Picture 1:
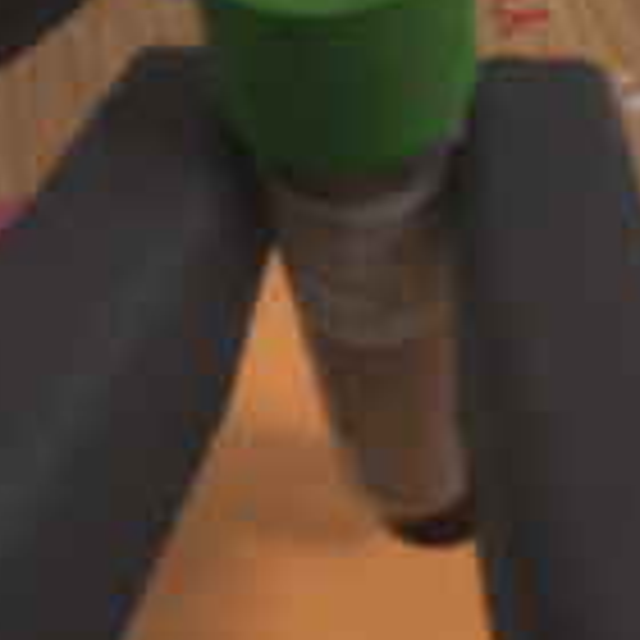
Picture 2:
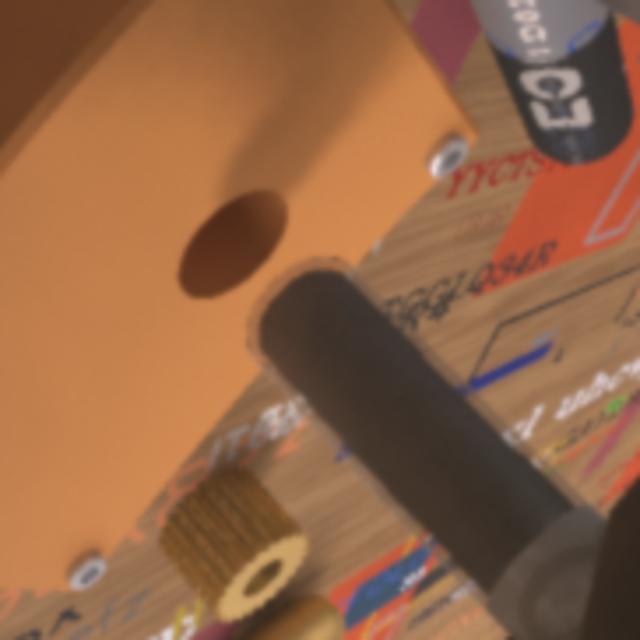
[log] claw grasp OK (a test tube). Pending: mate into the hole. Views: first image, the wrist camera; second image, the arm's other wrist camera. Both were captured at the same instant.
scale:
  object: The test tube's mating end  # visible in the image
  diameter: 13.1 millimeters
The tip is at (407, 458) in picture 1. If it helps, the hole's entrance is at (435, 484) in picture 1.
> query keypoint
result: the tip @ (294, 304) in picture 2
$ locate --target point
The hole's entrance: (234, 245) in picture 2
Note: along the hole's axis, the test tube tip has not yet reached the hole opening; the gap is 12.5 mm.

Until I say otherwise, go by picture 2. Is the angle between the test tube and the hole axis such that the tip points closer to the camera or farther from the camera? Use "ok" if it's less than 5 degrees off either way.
ok

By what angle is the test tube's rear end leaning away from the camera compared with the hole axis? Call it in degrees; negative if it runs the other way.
-2.9

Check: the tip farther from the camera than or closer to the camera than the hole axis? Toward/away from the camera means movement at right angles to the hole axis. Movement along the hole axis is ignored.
closer

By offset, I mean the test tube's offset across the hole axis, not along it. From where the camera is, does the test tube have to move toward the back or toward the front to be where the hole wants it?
back
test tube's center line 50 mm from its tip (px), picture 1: (358, 151)
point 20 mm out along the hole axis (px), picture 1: (430, 392)
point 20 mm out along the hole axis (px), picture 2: (349, 368)
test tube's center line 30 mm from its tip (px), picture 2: (495, 514)
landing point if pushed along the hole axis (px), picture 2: (224, 227)
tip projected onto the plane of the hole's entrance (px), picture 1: (412, 511)
